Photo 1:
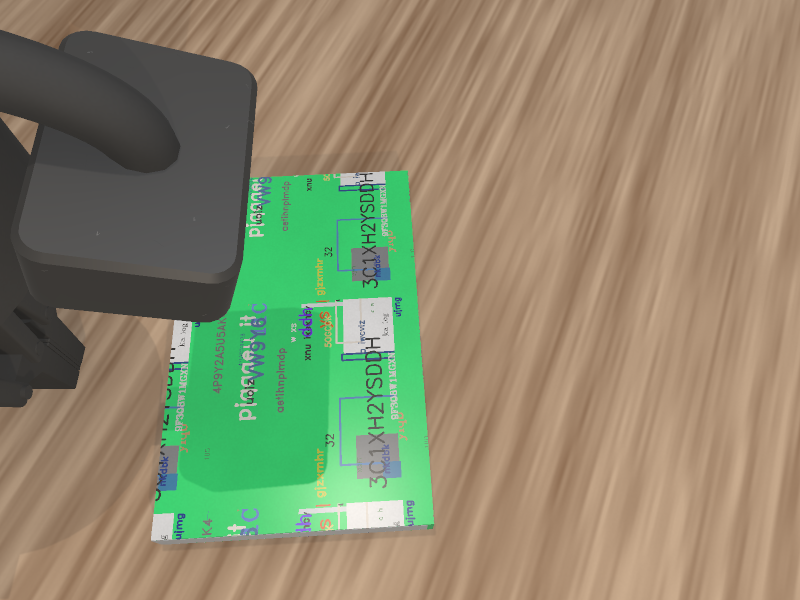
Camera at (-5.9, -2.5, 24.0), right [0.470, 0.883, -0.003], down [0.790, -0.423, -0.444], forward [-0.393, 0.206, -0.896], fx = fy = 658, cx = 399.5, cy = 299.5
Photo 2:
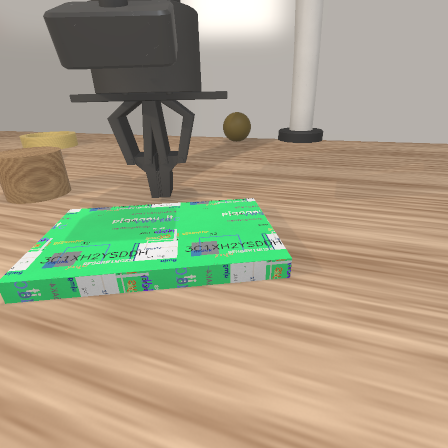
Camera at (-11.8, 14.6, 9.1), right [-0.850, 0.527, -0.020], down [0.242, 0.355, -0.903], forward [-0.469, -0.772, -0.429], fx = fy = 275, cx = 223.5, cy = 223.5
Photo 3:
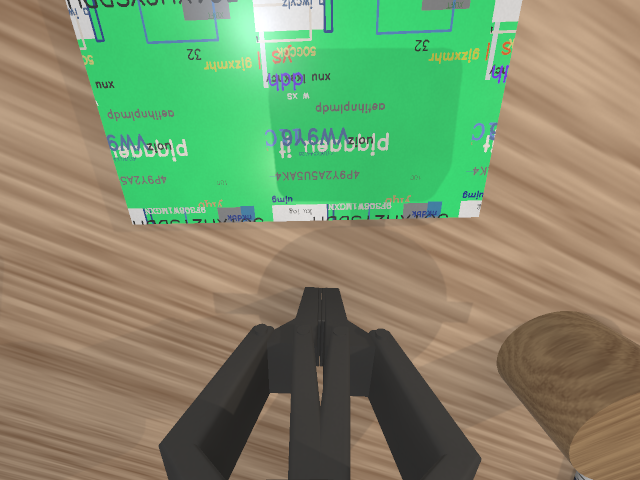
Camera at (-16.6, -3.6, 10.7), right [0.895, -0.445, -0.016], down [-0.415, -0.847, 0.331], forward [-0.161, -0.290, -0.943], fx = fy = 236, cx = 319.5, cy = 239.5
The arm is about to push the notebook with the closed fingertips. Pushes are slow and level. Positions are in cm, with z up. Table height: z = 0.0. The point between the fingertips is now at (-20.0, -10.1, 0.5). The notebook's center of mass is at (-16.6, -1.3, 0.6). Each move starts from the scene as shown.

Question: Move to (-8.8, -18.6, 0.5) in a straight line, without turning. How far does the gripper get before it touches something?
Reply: About 7.8 cm

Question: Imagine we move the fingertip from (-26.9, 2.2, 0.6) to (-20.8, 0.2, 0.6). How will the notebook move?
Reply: It slides along with almost no turn.

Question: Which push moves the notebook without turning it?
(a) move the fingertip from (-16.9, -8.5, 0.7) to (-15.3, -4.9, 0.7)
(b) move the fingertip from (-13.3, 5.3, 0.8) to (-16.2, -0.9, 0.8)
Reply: (b)

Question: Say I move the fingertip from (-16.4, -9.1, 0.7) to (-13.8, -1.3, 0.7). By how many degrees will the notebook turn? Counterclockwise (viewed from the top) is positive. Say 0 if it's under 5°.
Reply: 31

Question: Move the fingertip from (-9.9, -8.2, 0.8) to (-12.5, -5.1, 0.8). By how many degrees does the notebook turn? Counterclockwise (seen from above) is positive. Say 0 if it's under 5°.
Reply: 0

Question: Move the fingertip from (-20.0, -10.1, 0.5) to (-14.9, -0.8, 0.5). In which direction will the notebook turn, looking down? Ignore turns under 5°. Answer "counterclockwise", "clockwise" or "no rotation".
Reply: counterclockwise

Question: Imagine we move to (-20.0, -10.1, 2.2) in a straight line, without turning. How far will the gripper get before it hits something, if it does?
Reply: All the way

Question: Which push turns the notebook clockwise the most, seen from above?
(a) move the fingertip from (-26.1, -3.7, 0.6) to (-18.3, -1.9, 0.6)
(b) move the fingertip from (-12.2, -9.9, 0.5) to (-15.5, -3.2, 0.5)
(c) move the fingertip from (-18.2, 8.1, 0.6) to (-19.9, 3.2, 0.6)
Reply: (a)

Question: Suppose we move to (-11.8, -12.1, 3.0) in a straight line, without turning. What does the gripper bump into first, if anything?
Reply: Nothing

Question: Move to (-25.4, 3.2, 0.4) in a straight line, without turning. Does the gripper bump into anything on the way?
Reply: Yes.
